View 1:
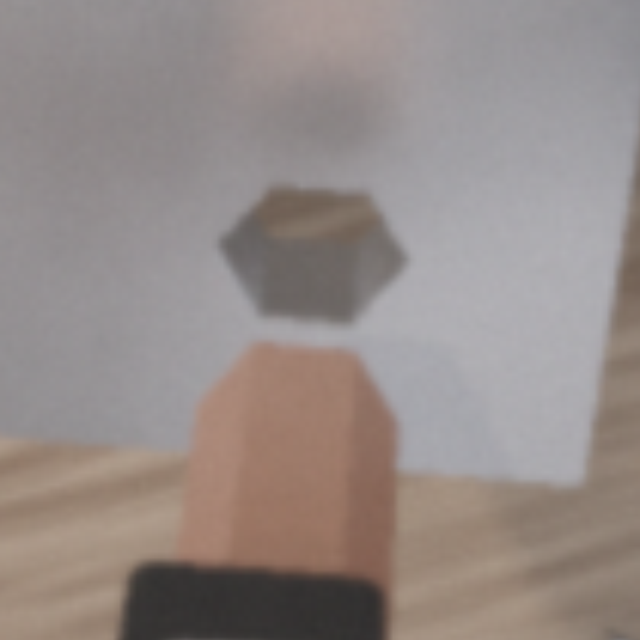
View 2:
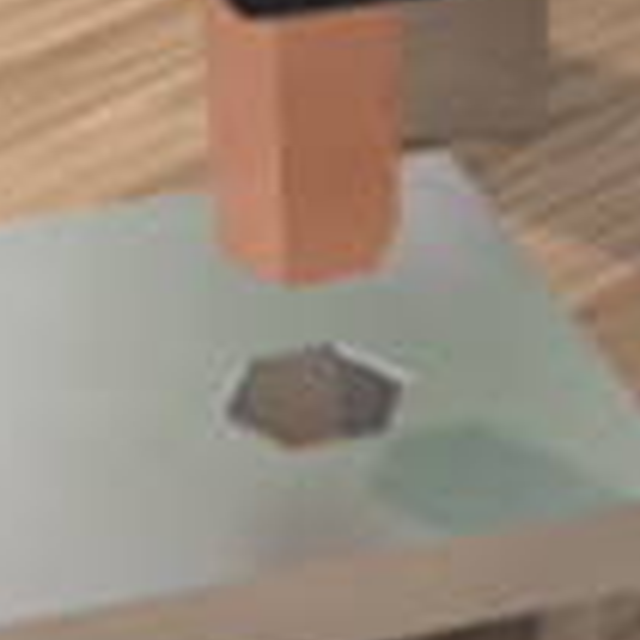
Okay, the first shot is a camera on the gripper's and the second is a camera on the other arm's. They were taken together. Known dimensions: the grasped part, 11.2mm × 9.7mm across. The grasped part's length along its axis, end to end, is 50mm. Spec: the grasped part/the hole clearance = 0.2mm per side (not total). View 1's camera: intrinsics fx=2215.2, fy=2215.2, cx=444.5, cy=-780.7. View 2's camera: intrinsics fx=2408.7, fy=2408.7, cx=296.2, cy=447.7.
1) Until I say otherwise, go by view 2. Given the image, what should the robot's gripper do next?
It's lined up and straight, so guide it straight in.
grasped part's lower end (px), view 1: (298, 405)
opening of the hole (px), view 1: (313, 258)
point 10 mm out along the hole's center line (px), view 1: (301, 398)
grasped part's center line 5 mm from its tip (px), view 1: (291, 484)
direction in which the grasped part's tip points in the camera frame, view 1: [0.01, -0.34, 0.94]
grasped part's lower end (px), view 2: (308, 243)
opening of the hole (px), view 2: (314, 395)
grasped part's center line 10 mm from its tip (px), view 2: (303, 87)
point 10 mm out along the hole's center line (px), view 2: (310, 251)
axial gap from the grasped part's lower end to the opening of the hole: 10.5 mm
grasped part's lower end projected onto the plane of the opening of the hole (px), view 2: (312, 394)
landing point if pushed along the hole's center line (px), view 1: (311, 256)
